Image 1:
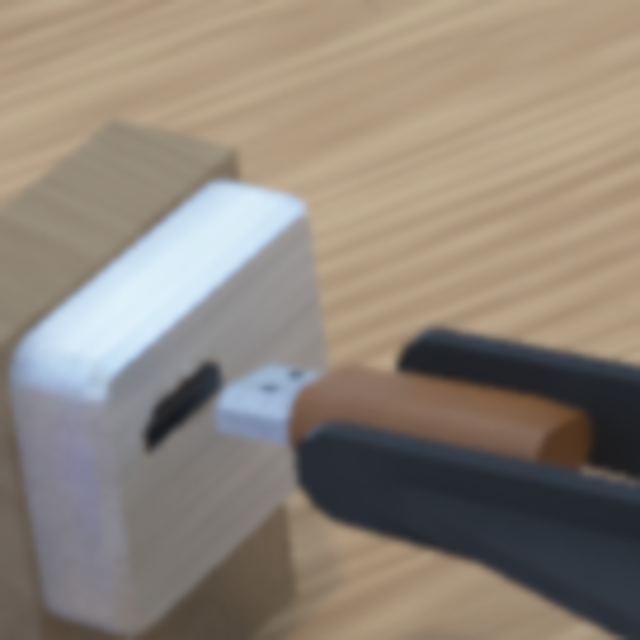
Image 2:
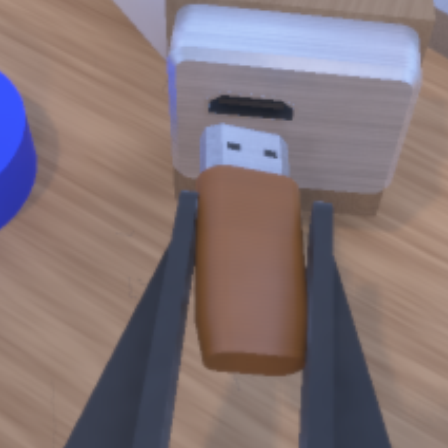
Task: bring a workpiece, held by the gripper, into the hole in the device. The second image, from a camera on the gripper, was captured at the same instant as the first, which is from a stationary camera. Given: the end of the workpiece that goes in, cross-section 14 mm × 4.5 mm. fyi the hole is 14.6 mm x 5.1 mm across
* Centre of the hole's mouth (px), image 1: (182, 402)
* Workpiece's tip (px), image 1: (246, 394)
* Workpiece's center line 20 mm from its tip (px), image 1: (411, 425)
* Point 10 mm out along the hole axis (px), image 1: (258, 422)
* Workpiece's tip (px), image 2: (246, 136)
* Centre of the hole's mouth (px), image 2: (251, 107)
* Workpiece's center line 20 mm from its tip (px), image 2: (250, 245)
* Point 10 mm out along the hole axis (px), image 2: (246, 153)
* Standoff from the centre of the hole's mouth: 9.2 mm
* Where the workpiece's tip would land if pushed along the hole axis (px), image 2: (250, 93)
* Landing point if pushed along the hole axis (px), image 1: (177, 376)
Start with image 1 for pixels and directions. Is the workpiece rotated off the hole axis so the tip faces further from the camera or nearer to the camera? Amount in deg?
Nearer, 6°
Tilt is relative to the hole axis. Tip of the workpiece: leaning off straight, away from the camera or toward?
Toward
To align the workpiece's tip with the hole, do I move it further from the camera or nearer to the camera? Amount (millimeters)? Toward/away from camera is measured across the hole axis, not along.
Further, 2.4 mm
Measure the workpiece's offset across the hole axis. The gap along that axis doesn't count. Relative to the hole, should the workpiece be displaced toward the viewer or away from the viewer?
Away from the viewer
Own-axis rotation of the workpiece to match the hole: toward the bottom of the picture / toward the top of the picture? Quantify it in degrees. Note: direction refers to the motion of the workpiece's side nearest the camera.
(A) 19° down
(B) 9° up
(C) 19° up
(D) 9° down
A
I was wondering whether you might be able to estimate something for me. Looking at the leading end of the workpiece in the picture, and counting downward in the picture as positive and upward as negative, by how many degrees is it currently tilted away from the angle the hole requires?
+4°
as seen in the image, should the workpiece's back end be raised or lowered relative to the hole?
it should be lowered.
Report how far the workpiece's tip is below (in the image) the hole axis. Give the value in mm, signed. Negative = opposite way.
-2.6
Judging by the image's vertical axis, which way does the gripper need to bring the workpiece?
Down
